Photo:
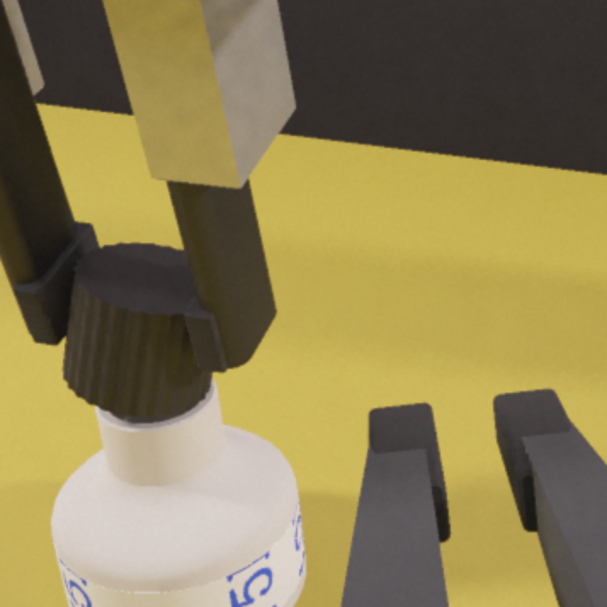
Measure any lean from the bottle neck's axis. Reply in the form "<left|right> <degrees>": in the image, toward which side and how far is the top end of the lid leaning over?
right 16
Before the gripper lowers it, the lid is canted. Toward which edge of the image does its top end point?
Right
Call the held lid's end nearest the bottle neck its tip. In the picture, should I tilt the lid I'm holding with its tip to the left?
No
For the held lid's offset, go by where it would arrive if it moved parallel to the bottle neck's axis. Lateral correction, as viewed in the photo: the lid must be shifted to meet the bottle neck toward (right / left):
Right
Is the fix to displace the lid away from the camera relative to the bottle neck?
No
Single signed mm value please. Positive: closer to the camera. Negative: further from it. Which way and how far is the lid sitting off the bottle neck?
-2.4
